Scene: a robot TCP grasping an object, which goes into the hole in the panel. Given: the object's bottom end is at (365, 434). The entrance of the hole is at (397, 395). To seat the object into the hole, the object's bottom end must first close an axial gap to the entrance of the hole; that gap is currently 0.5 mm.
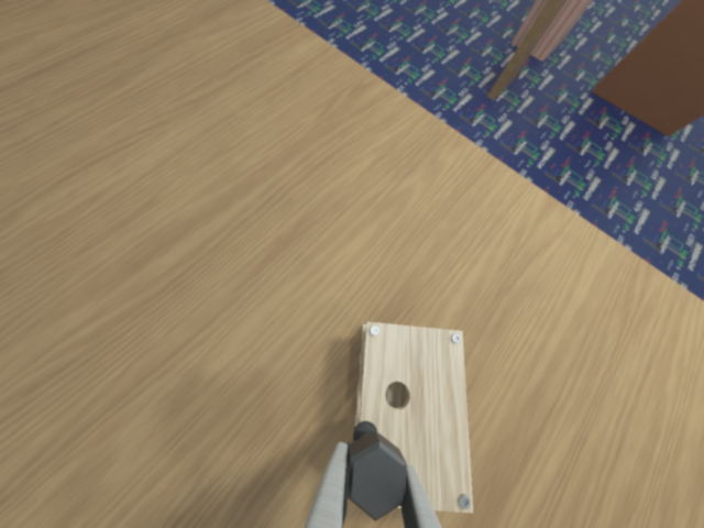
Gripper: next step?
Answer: Swing the object's back end 2.8° up in the image, pivoting on its leading end. Move the object 21.8 mm right and 21.2 mm up in the image. Then slide it straight in.

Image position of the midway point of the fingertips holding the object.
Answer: (373, 461)

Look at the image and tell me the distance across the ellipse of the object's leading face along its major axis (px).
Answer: 27

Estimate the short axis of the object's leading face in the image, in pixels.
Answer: 23

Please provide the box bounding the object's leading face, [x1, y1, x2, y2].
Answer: [353, 421, 376, 448]

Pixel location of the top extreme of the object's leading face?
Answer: (365, 421)

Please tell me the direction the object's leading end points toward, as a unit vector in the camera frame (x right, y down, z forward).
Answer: [-0.06, 0.28, 0.96]

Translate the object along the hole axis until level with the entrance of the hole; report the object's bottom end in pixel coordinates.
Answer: (365, 434)

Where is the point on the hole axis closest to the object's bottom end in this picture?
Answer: (397, 395)
